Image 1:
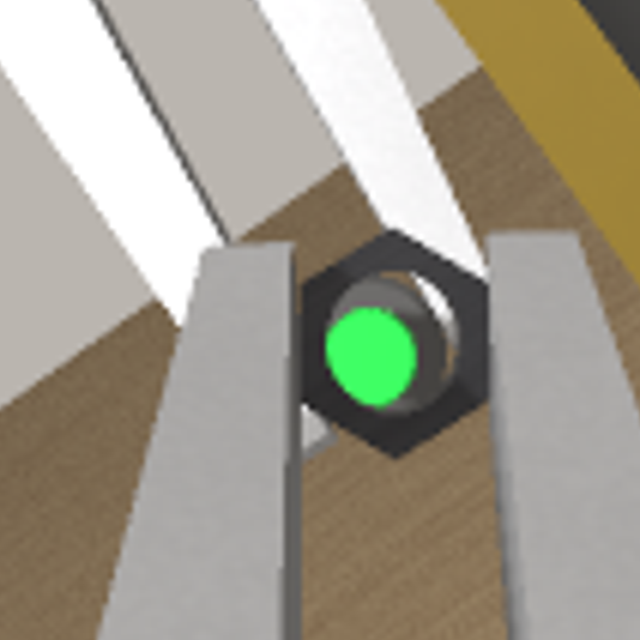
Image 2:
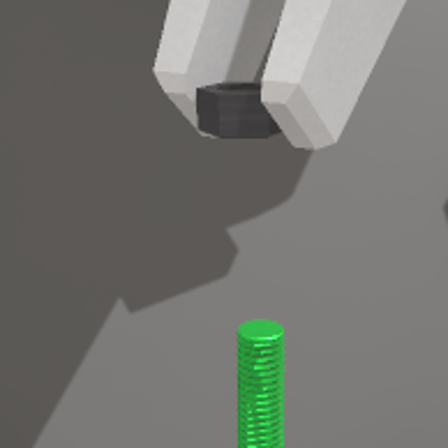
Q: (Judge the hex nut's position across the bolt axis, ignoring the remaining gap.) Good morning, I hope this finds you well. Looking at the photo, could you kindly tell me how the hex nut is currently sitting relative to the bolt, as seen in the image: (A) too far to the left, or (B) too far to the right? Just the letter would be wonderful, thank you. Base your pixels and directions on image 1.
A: B
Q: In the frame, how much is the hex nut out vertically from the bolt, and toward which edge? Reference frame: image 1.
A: 1 mm, toward the top edge
